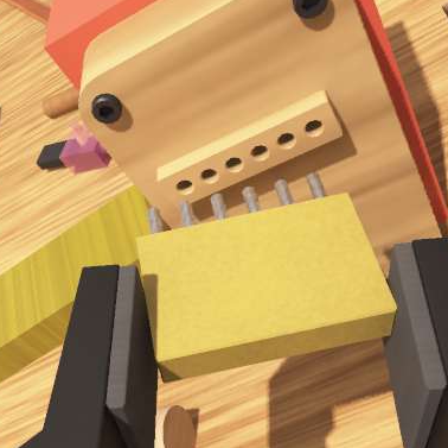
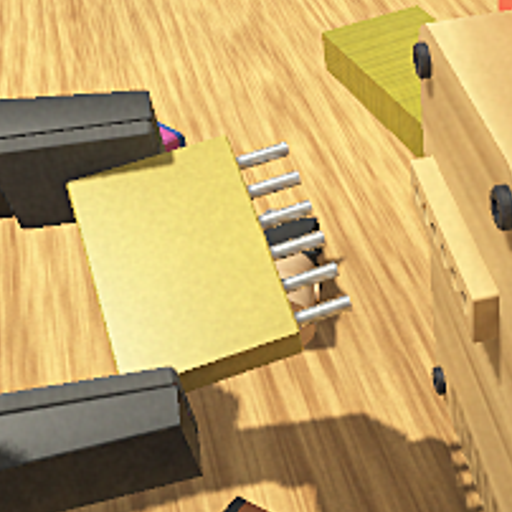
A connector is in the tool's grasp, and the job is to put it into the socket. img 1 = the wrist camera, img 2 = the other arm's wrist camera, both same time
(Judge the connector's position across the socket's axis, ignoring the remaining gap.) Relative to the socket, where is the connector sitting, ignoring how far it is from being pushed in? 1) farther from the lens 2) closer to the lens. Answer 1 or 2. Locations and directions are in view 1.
2
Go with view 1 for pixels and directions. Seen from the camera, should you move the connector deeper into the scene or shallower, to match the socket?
Deeper
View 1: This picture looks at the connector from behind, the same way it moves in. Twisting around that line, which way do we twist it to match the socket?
Counterclockwise.
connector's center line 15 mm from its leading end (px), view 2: (207, 257)
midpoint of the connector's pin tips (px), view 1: (232, 194)
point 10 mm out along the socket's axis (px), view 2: (368, 258)
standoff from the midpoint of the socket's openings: 16 mm
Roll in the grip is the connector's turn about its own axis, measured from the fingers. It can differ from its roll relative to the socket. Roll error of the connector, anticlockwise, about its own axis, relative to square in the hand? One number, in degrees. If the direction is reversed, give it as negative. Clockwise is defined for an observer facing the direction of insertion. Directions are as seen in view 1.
-0.2
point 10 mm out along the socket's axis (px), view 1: (251, 197)
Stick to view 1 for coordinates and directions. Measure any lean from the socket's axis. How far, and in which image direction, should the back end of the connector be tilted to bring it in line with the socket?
7.6° to the left
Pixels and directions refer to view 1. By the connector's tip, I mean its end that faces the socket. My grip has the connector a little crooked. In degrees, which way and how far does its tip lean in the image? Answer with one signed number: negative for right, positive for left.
7.6°
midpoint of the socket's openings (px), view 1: (247, 159)
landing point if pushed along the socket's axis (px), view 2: (436, 199)
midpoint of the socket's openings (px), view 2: (439, 245)
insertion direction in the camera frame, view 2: [0.97, -0.19, 0.13]
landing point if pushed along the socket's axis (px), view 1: (226, 129)
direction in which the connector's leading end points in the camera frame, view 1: [-0.16, -0.80, 0.57]
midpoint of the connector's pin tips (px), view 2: (317, 221)
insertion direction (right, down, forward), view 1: [-0.03, -0.81, 0.59]
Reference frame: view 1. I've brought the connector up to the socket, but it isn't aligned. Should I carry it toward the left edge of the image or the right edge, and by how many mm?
The right edge, 3 mm
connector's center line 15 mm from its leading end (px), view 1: (253, 266)
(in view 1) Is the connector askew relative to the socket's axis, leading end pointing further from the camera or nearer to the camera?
nearer
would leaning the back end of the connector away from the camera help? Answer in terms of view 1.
no
